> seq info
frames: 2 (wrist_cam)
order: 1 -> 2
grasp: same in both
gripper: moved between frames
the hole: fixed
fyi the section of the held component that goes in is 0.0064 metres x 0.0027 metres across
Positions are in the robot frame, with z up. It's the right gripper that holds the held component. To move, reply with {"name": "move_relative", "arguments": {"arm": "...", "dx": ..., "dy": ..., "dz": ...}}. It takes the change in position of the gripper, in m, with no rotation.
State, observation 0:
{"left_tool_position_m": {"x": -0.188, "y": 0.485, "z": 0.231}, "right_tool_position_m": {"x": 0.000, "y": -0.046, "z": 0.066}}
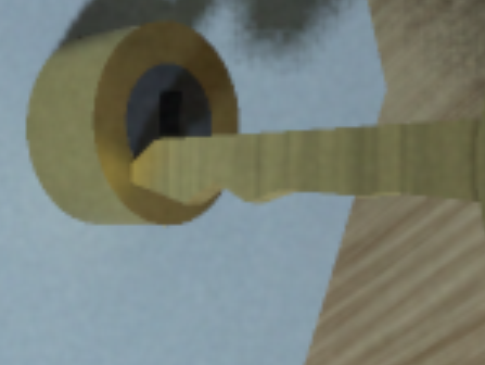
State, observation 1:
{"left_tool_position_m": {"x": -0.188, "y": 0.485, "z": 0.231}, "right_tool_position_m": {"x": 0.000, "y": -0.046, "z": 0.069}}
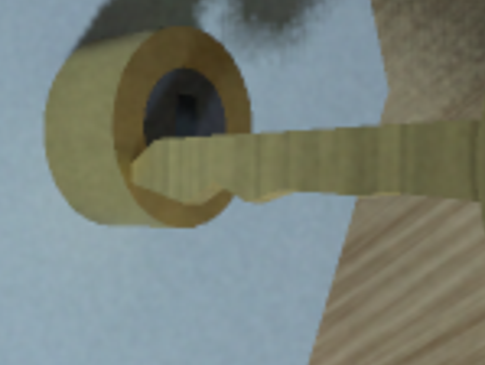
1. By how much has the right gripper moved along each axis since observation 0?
{"x": 0.000, "y": 0.000, "z": 0.003}

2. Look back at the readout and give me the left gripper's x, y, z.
{"x": -0.188, "y": 0.485, "z": 0.231}

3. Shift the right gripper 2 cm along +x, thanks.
{"name": "move_relative", "arguments": {"arm": "right", "dx": 0.020, "dy": 0.000, "dz": 0.000}}
